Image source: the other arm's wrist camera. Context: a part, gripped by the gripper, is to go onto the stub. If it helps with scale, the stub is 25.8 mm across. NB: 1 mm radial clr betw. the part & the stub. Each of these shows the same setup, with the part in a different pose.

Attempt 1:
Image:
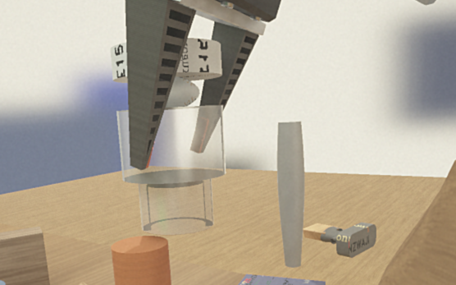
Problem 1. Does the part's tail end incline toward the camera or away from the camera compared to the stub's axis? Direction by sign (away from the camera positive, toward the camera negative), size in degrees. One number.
1
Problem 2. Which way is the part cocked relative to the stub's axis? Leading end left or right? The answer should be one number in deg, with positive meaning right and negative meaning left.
0
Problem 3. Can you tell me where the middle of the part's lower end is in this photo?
[178, 225]
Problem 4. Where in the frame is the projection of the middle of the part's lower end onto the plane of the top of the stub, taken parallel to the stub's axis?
[178, 231]

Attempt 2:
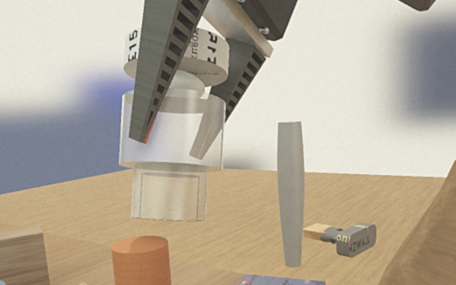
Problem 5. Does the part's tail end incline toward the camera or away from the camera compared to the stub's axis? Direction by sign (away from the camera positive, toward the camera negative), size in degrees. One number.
12
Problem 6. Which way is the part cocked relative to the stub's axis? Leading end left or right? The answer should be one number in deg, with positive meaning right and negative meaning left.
-8
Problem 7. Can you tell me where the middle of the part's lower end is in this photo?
[168, 219]
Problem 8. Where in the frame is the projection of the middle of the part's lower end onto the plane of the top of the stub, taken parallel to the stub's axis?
[169, 234]

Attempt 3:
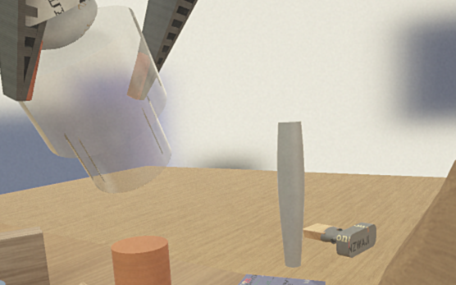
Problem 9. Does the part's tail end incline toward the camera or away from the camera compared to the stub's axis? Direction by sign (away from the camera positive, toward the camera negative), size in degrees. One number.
-29
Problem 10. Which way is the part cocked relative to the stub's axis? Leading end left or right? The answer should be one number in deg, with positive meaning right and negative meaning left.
19
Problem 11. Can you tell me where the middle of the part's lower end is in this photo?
[132, 164]
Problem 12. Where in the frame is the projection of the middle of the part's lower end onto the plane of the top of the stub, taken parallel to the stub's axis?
[140, 248]

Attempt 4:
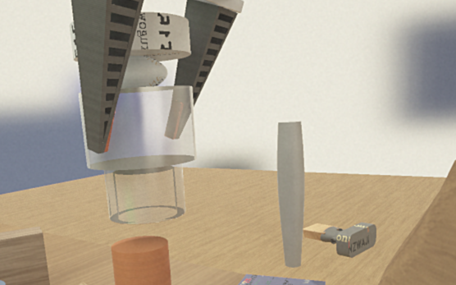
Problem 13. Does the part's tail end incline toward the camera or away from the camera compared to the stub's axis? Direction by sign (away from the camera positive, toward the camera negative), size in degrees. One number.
0
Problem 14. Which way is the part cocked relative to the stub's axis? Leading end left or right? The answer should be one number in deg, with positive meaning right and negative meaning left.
0
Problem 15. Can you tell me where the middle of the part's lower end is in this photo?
[148, 214]
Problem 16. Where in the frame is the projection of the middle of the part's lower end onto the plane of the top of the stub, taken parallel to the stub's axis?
[150, 238]

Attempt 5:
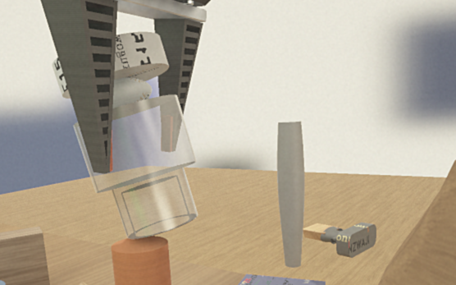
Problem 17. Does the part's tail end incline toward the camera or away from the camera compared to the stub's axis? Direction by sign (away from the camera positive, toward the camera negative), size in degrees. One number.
5
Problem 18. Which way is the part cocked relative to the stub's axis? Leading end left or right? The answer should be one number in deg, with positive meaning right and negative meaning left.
13
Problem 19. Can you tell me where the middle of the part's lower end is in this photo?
[162, 225]
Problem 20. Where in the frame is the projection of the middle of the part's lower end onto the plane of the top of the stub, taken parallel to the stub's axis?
[163, 235]
